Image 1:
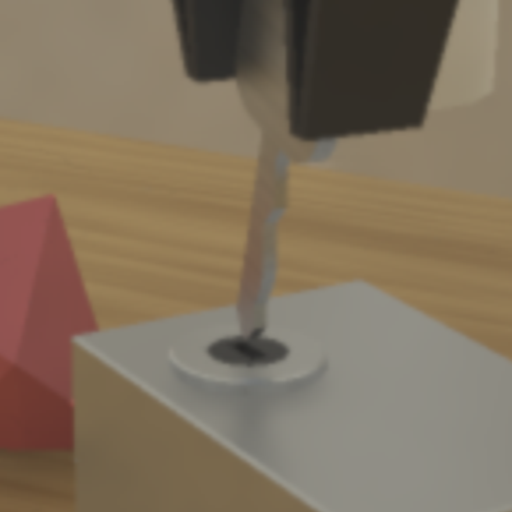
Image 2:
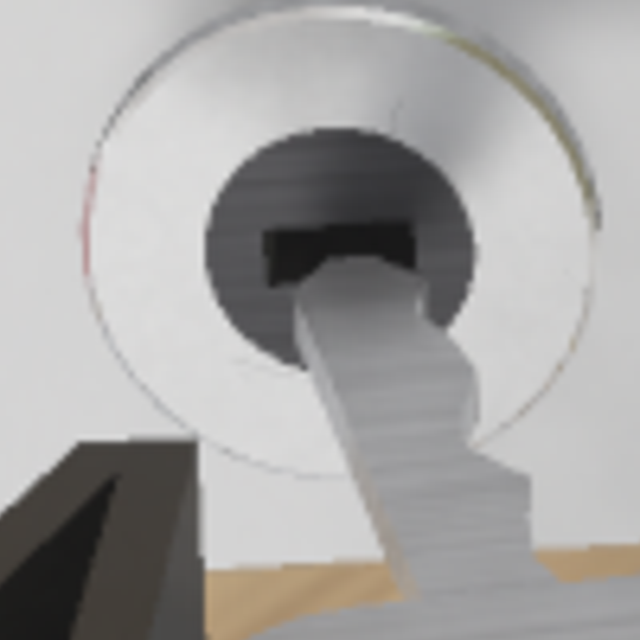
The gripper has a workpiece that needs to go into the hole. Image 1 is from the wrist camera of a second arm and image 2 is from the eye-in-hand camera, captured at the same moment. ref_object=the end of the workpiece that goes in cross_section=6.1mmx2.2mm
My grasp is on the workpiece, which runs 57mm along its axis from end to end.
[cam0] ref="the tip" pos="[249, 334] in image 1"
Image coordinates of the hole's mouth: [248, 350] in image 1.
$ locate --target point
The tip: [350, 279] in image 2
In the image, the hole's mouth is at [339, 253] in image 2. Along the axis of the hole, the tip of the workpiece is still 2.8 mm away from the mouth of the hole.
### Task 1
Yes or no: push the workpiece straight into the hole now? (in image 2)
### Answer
No. Tilt the workpiece's rear end 13° left and 3° farther from the camera, pivoting on its tip. Twist it 4° counterclockwise, as seen from its rear end. Shift the workpiece 0.06 cm left. Then slide it straight in.
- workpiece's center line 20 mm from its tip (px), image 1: [267, 216]
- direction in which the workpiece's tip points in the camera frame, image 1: [-0.17, 0.78, 0.61]
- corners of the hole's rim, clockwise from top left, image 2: [261, 229], [412, 219], [418, 276], [267, 286]
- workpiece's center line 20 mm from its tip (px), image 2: [441, 477]
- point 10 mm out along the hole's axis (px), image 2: [326, 349]
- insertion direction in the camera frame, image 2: [0.00, -0.40, 0.92]
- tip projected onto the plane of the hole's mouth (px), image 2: [353, 254]
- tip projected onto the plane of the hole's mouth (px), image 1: [249, 352]
